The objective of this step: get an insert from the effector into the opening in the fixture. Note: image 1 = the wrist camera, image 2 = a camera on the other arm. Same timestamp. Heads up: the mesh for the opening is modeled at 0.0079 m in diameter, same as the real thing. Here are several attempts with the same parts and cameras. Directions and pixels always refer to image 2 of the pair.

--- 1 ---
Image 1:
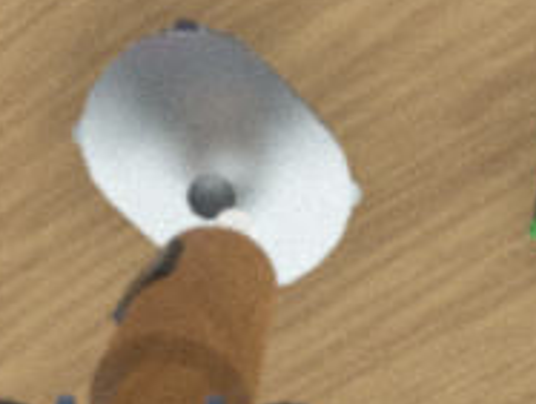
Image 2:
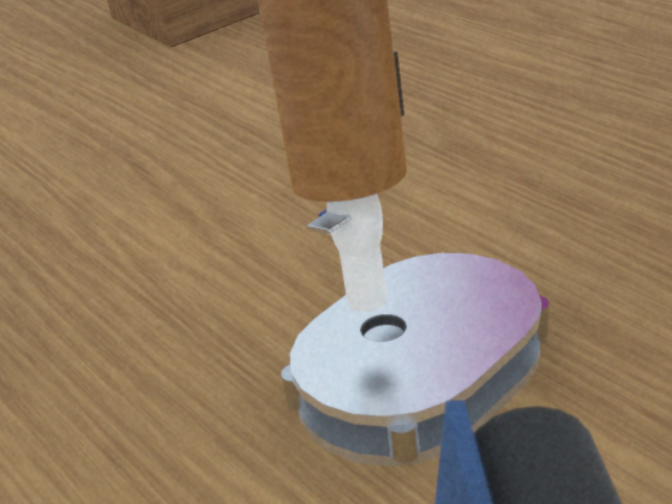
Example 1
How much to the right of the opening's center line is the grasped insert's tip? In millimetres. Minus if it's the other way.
-2.3
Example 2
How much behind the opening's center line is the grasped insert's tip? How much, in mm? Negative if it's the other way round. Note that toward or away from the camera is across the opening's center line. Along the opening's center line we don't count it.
-4.3
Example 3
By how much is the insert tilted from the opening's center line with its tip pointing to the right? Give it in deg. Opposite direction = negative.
+1.7
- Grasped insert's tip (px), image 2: [367, 302]
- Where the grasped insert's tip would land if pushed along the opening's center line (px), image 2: [372, 343]

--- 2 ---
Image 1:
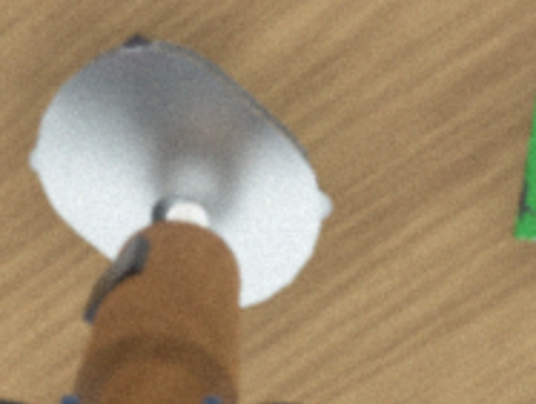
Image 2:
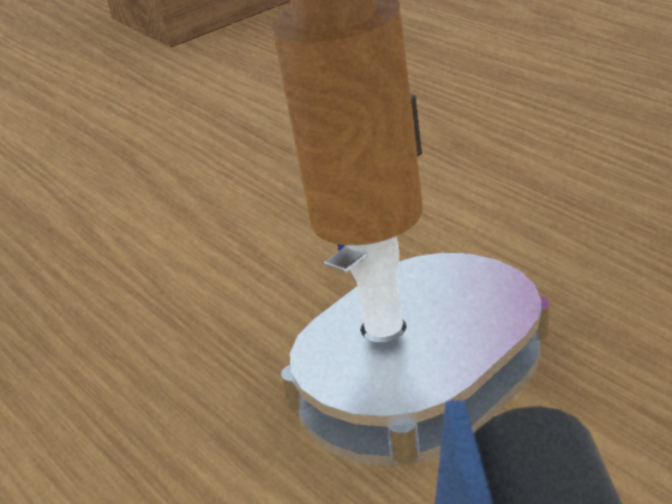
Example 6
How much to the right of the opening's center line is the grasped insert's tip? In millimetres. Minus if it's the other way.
+0.2
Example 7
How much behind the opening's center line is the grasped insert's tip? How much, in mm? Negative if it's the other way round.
-2.1
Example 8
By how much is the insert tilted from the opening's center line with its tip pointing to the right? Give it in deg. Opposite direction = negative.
+2.3
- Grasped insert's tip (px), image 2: [383, 326]
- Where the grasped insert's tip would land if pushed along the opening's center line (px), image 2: [384, 334]

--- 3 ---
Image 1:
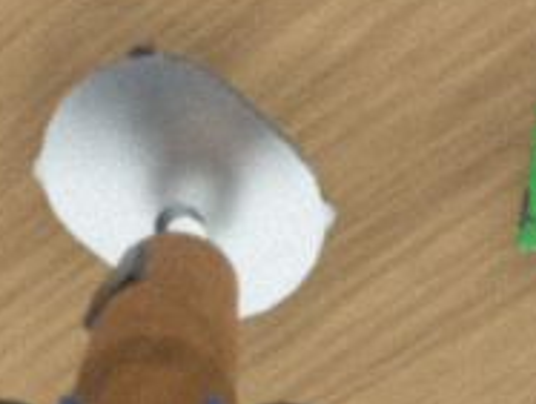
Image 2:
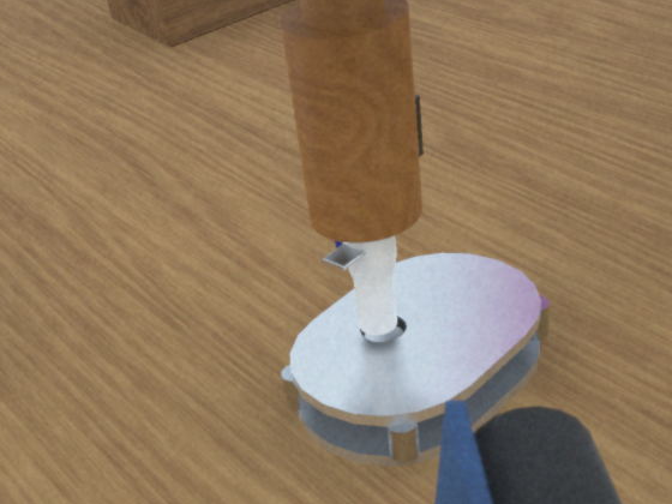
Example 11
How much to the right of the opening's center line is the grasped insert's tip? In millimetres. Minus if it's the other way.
-0.8
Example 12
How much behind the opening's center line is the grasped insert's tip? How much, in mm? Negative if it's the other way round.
-1.2
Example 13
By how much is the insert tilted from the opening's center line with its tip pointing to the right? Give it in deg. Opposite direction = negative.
0.0
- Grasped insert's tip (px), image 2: [378, 324]
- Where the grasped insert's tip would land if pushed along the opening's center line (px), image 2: [379, 332]

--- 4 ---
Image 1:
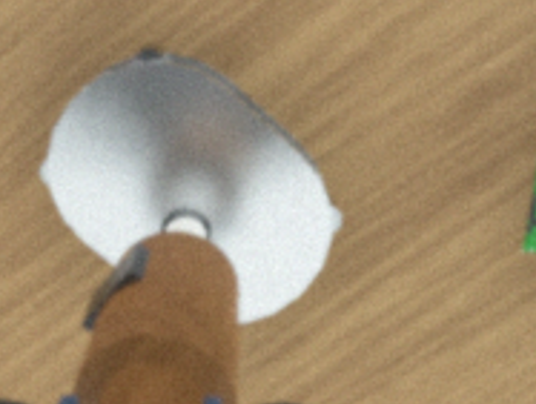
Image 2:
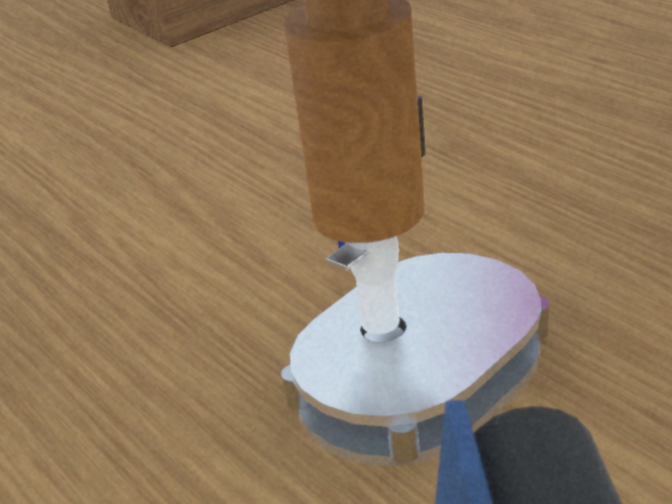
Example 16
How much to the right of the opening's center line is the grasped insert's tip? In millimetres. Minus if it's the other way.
-0.4
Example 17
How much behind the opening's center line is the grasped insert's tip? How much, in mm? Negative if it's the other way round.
0.0
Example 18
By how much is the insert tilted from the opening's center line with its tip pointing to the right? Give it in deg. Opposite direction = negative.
0.0
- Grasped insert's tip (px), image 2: [380, 323]
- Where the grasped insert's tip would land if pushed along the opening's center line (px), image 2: [381, 328]

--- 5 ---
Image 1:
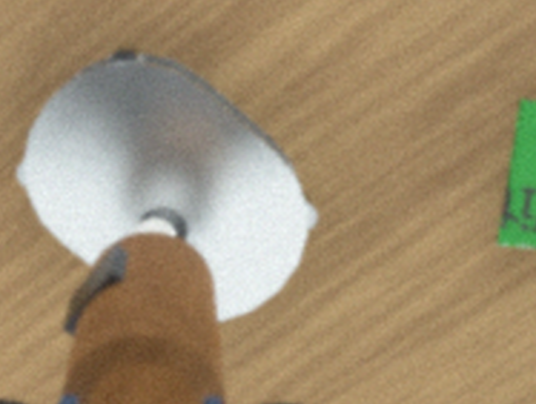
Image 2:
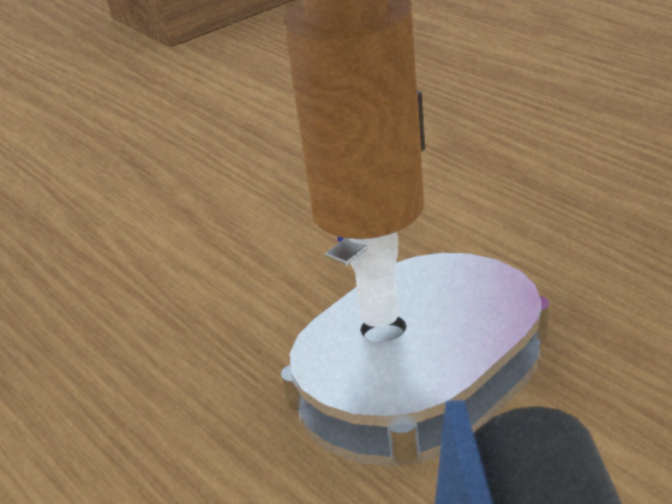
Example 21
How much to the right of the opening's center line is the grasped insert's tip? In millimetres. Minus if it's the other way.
-0.4
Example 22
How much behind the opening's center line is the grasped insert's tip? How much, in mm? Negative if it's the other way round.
+1.2
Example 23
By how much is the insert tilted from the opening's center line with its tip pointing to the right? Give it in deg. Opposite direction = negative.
0.0
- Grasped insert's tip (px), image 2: [379, 315]
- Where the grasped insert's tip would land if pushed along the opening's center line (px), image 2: [380, 324]
